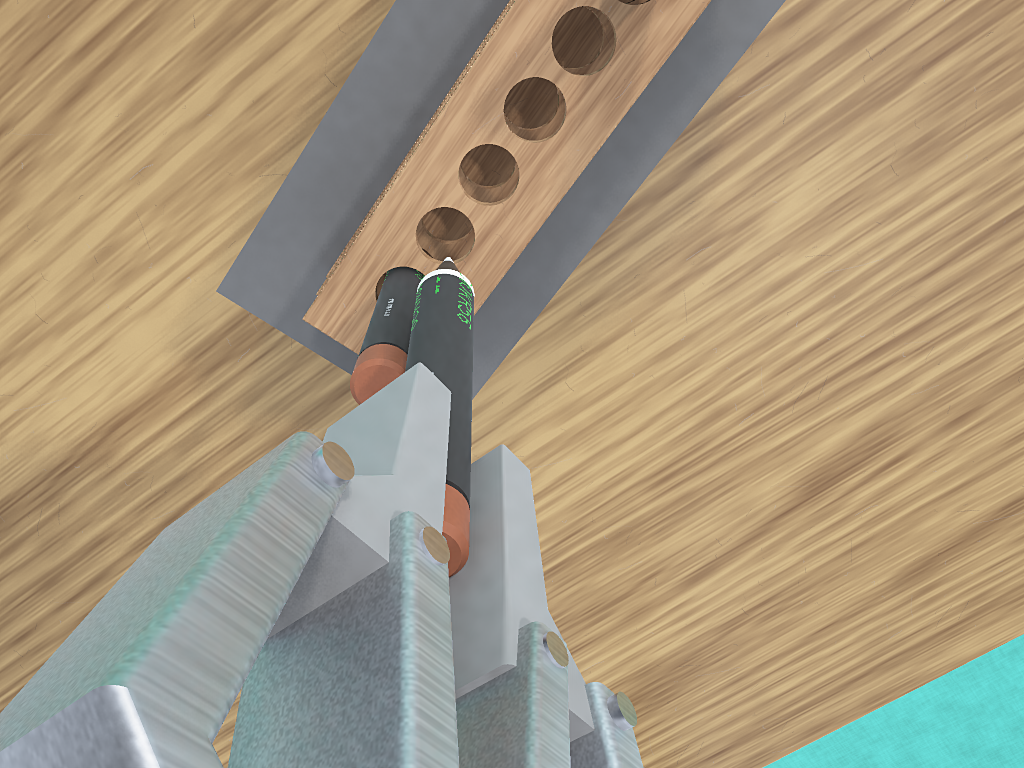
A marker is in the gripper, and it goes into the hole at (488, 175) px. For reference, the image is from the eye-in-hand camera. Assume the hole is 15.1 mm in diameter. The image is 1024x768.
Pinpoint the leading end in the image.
(448, 259)
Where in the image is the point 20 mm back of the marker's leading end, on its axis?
(445, 298)
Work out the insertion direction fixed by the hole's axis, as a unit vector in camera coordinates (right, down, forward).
[-0.04, -0.42, 0.91]
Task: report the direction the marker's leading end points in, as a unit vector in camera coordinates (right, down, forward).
[-0.03, -0.54, 0.84]
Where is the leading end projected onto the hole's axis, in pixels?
(489, 194)
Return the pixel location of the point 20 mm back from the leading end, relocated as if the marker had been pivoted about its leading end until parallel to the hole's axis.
(445, 286)
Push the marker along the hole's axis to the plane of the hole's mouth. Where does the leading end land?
(451, 234)
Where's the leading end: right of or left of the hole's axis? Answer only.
Left
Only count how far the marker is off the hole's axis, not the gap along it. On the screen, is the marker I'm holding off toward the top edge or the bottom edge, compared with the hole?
bottom
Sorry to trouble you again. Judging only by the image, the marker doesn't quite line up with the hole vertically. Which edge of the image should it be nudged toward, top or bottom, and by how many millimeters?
Top, 14.9 mm
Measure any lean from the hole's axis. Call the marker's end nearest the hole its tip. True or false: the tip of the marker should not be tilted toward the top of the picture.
True
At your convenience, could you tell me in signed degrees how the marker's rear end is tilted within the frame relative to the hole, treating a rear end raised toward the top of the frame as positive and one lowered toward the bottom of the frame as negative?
-8°
